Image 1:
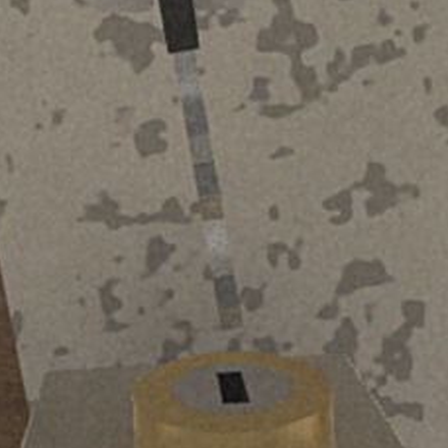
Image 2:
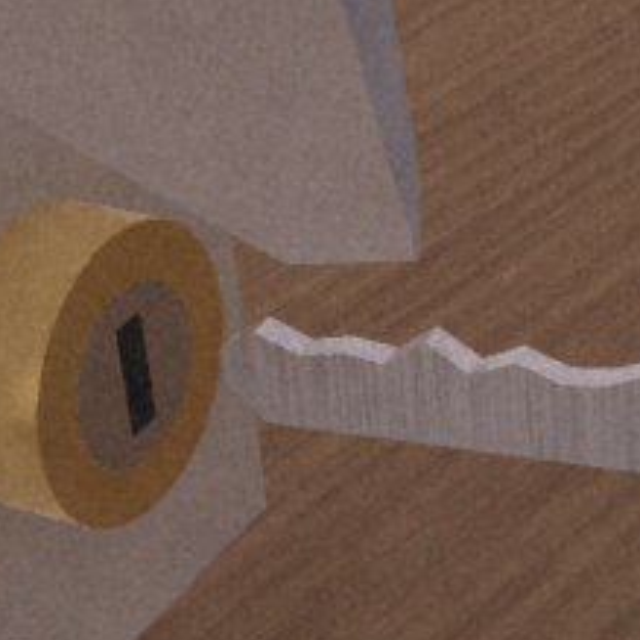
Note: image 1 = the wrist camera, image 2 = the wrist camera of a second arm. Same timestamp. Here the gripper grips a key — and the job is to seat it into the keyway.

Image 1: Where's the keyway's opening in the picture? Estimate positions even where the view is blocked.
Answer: (232, 387)
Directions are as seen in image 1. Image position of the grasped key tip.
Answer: (231, 325)
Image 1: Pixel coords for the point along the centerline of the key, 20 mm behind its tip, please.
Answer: (201, 154)
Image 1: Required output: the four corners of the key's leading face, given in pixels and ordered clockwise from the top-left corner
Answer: (220, 323), (241, 319), (243, 327), (222, 331)
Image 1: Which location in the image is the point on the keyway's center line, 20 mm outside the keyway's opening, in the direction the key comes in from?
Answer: (226, 219)
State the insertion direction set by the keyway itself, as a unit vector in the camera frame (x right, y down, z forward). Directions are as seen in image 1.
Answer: [0.03, 1.00, 0.00]
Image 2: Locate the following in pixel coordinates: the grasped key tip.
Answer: (228, 357)
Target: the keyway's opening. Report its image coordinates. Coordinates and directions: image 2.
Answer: (135, 374)
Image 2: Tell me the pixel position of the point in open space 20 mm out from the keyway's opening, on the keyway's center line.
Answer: (369, 429)
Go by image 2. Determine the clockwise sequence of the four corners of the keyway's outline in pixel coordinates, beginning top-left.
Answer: (114, 330), (139, 310), (156, 416), (132, 437)
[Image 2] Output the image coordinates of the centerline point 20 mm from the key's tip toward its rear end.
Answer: (488, 391)
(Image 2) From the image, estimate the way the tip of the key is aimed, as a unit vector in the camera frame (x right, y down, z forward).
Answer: [-0.97, -0.12, 0.22]
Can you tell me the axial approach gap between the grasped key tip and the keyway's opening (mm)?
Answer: 8.5
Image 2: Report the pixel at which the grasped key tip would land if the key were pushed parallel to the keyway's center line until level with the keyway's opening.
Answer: (130, 335)
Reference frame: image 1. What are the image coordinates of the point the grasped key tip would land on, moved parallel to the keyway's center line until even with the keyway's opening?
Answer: (234, 399)
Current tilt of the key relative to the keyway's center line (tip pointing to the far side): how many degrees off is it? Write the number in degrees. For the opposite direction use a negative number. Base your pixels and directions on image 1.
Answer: 1.2
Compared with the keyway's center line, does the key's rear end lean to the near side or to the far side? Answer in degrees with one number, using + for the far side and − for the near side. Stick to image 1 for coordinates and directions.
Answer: -1.2
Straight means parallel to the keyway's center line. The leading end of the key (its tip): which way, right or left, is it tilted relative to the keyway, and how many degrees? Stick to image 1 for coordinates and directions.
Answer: Right, 8.0°
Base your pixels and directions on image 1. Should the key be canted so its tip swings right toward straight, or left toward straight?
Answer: Left
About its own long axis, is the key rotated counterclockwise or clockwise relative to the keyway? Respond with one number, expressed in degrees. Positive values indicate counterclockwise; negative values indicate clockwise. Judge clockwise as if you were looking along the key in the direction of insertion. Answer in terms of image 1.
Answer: -1.6
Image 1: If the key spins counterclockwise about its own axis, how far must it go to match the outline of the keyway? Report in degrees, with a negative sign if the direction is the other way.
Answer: 1.6
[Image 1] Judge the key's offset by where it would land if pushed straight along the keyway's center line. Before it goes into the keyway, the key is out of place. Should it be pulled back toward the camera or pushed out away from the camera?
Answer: Pushed out
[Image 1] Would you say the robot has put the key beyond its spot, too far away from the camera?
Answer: No
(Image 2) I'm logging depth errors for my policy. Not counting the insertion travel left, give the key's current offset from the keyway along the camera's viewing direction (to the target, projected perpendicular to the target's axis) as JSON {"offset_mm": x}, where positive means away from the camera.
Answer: {"offset_mm": -1.9}
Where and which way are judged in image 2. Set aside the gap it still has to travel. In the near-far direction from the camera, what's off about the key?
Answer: It's too near the camera.
